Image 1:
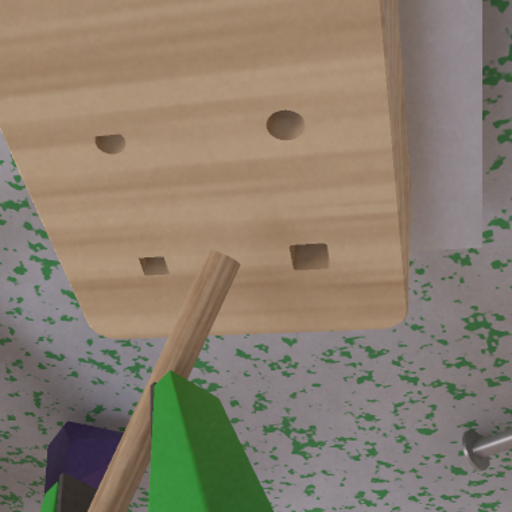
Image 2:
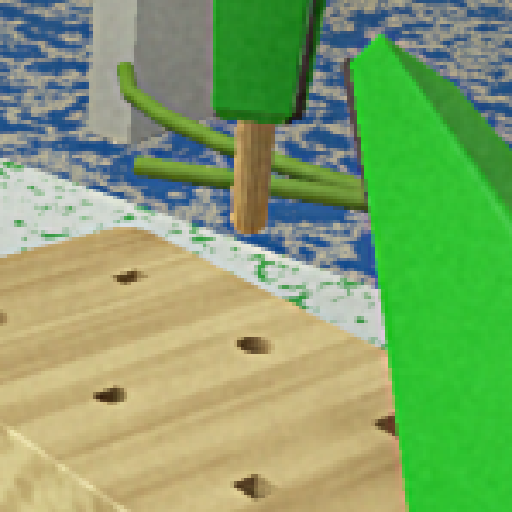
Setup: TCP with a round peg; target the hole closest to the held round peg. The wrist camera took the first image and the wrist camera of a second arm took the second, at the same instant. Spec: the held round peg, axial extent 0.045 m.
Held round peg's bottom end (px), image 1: [224, 258]
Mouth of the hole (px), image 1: [285, 125]
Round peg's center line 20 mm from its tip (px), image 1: [162, 391]
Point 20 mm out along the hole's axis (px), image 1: [274, 227]
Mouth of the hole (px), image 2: [255, 345]
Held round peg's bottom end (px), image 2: [248, 219]
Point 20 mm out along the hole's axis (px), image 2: [269, 213]
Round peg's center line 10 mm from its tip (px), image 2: [252, 174]
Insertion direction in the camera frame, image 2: [-0.05, 0.91, 0.42]
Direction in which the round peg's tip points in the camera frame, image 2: [0.03, 0.52, 0.85]
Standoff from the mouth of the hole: 21.9 mm
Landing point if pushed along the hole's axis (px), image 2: [234, 367]
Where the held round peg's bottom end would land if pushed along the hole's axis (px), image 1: [240, 147]

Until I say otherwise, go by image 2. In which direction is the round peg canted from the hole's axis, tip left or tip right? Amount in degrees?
0.5° right

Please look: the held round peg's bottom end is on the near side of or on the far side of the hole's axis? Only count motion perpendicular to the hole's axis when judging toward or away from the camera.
Near side

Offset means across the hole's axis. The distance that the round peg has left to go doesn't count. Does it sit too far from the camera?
No.

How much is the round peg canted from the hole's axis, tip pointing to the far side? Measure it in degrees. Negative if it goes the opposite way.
34.0

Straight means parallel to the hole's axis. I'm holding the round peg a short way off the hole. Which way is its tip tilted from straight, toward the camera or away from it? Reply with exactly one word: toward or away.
away
